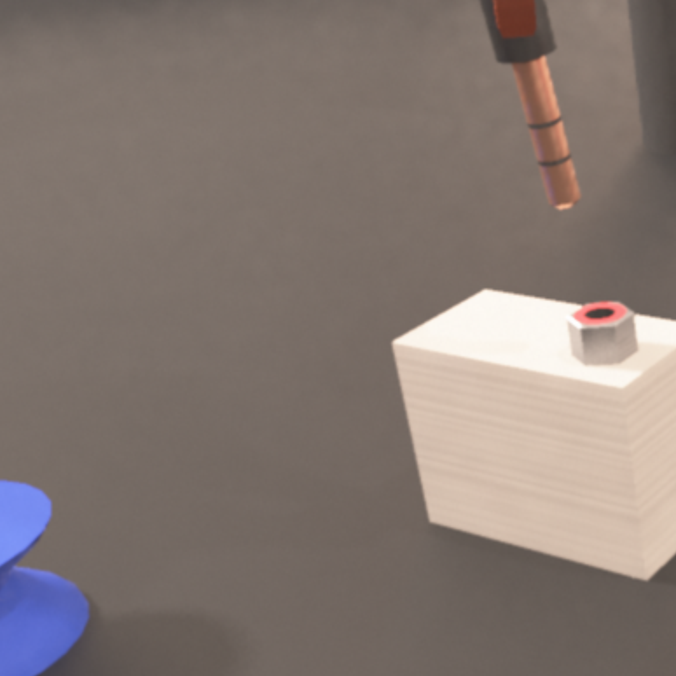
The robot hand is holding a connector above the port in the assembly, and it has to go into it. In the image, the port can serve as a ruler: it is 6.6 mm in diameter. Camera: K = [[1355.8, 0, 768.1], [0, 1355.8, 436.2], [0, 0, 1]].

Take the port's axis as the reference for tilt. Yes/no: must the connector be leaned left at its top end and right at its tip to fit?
no
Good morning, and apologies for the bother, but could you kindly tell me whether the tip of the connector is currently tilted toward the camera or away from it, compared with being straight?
Away
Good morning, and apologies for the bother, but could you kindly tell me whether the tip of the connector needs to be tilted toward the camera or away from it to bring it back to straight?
Toward
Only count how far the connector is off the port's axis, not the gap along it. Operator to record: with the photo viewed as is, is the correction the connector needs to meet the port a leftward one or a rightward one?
Rightward
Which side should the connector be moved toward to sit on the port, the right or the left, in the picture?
right
